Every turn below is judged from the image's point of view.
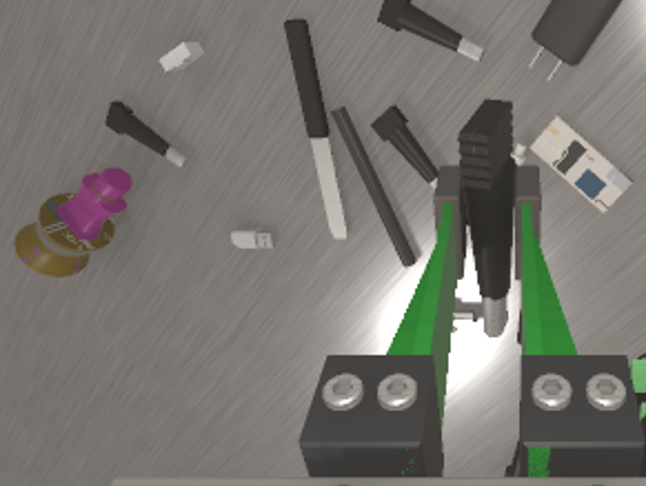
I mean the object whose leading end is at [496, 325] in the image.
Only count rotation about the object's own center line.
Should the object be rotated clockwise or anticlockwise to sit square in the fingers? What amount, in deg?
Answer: Anticlockwise, 16°
